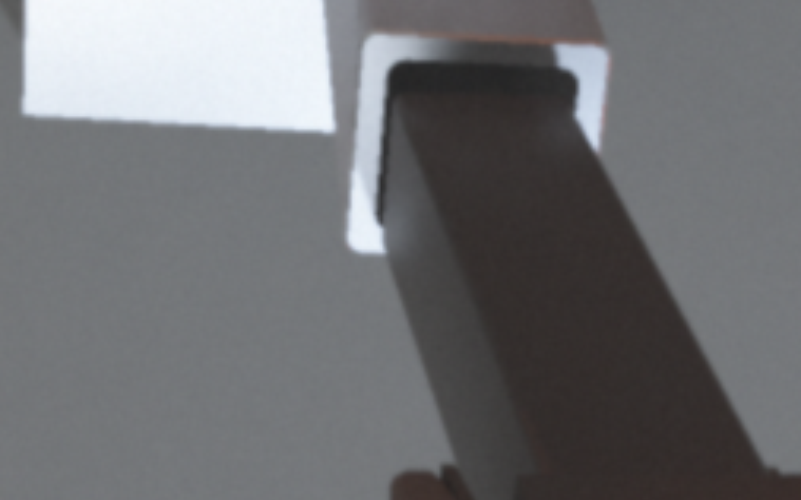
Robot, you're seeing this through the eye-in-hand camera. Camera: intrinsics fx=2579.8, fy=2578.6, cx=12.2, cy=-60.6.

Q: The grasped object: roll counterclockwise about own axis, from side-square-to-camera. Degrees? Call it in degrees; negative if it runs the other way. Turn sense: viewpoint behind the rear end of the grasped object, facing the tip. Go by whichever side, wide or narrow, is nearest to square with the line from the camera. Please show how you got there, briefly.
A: Across its tip, its midline runs from (387, 173) to (561, 175)
Square to the camera, that would run from (392, 207) to (556, 140)
So it's rolled about 26° clockwise
Final answer: -26
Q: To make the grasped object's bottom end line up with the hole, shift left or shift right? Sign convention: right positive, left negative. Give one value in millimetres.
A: +0.5
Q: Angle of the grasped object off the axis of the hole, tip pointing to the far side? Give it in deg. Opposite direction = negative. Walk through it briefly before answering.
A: Tip at (474, 174)
30 mm back along its center line: (550, 351)
If it were straight, that would be at (510, 347)
The difference has a component of 12.1 px to the far side
At about 11.81 px/mm, that's 12.1 / 11.81 = 1.0 mm
Its rear end leans asin(1.0 / 30) = 2° that way, so its tip points to the near side
Final answer: -2
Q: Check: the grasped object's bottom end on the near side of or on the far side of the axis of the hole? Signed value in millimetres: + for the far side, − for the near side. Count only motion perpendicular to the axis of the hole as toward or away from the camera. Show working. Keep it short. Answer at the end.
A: Tip at (474, 174), hole at (475, 150)
Gap along the axis ≈ 1.0 mm
Pushed straight in, it lands at (473, 169)
Its miss has a component of 17.8 px to the far side
Scale that way ≈ 10.56 px/mm
Offset = 17.8 / 10.56 = 1.7 mm
Final answer: +1.7
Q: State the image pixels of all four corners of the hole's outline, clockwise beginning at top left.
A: (387, 58), (581, 68), (562, 241), (372, 230)
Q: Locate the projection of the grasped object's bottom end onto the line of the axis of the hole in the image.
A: (476, 155)
